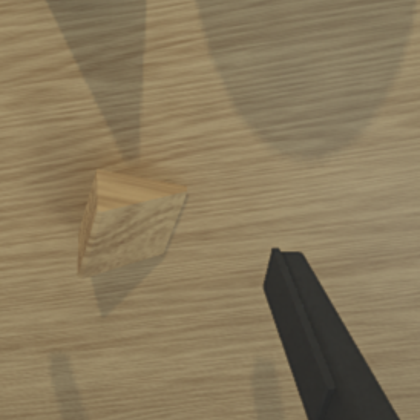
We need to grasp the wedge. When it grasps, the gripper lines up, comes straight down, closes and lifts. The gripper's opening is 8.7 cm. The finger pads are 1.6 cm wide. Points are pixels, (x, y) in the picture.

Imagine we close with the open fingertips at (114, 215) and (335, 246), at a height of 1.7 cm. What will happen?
A finger hits the wedge on the way in.
